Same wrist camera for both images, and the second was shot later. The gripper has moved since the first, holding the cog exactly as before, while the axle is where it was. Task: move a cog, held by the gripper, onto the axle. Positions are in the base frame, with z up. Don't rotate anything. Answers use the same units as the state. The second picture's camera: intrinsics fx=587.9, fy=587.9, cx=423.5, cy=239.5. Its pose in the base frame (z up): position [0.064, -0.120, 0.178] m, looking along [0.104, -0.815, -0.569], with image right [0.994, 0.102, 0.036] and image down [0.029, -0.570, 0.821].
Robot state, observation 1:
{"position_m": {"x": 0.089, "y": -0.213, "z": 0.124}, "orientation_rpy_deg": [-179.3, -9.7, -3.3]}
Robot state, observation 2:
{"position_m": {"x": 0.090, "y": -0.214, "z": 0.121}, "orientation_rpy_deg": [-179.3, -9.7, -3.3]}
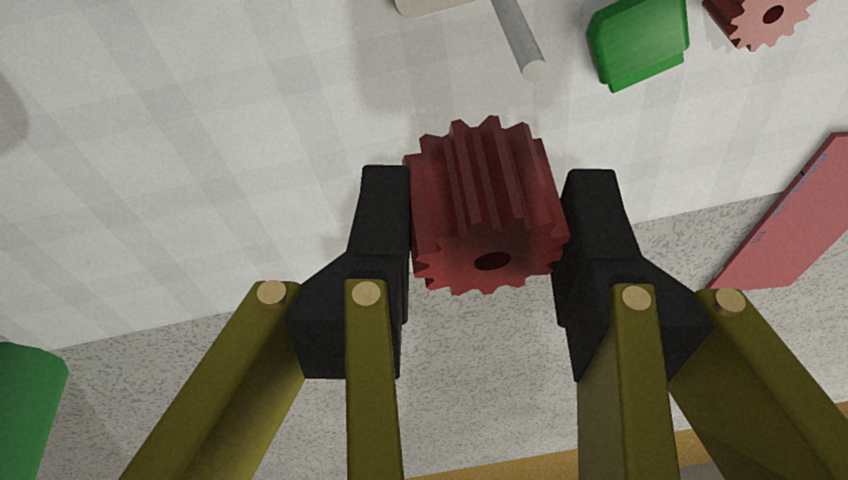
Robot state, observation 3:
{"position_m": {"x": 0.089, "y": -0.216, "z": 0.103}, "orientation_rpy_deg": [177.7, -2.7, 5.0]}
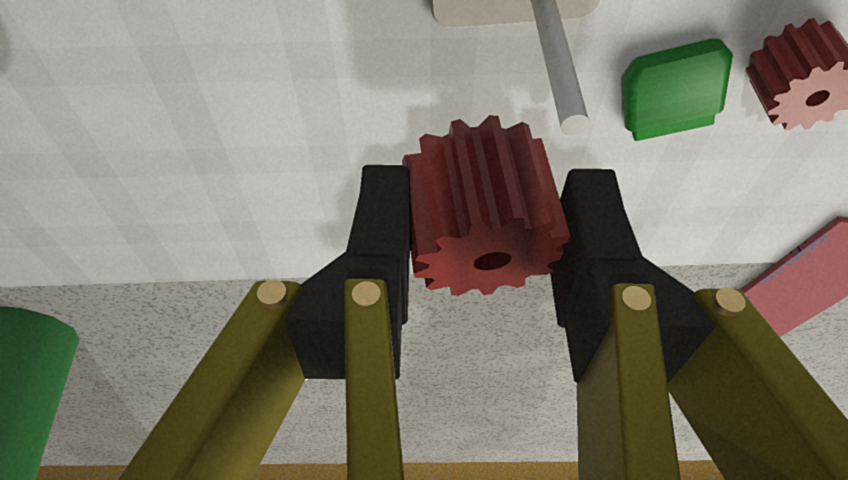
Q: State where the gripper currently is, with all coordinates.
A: {"x": 0.089, "y": -0.216, "z": 0.103}
